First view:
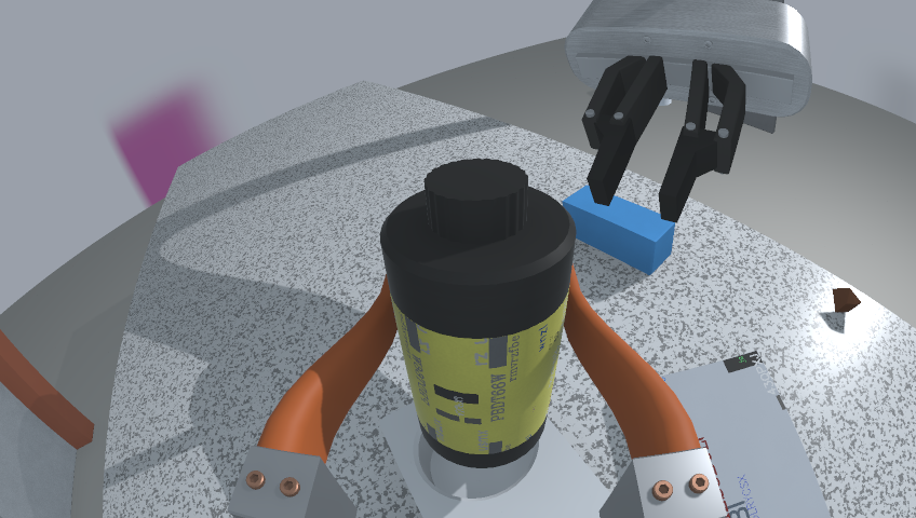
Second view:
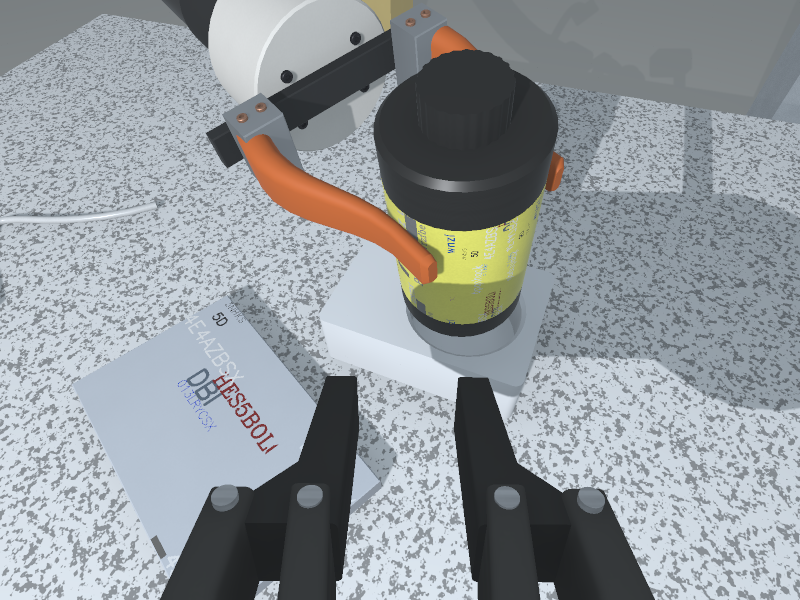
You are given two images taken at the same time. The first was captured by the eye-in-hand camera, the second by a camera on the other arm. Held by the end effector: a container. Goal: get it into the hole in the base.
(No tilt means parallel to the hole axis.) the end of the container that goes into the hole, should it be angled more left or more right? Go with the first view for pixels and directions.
right
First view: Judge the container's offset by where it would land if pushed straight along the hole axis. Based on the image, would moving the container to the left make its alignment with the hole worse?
No
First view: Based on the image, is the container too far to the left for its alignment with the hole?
No
